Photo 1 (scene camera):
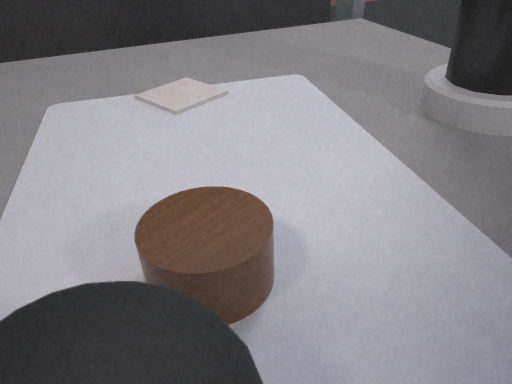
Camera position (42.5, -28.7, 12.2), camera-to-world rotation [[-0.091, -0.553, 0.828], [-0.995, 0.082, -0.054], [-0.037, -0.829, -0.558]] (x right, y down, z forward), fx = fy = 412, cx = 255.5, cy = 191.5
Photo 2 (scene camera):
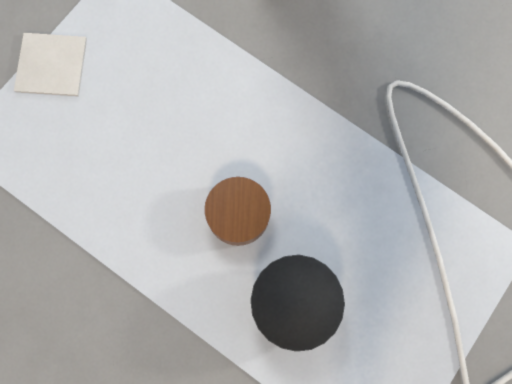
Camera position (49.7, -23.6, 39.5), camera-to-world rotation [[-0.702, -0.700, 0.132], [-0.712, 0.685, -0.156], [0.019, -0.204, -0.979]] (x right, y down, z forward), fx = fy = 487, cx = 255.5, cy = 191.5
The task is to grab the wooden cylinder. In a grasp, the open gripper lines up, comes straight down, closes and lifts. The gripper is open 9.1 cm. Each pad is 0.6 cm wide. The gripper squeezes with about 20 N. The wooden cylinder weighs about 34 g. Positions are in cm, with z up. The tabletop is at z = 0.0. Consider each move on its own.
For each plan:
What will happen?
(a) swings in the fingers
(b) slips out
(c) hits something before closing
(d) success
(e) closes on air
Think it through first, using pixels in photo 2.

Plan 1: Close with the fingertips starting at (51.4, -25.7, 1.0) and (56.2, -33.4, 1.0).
Open fingertips: (250, 258) and (276, 150)
Their height above the table: 1.0 cm
Way in: clear.
The fingers overlap it by 1.8 cm from their tips.
They meet a corner or a slope.
That's too steep for friction to hold.
Answer: b

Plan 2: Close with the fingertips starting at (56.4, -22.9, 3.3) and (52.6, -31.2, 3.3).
Open fingertips: (176, 233) and (290, 193)
Their height above the table: 3.3 cm
Way in: clear.
Between the pads: nothing. They close 0.6 cm short of it.
Answer: e

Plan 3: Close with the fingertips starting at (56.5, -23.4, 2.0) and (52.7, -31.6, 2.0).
Open fingertips: (182, 231) and (292, 192)
Their height above the table: 2.0 cm
Way in: clear.
The fingers overlap it by 0.8 cm from their tips.
Width at the pads: 5.0 cm
Once gripped, the pads press on it head-on.
Weight: about 34 g
Center of mass: (238, 211), 0.2 cm horizontally from the middle of where it's gripped
The pads can hold that.
Answer: d
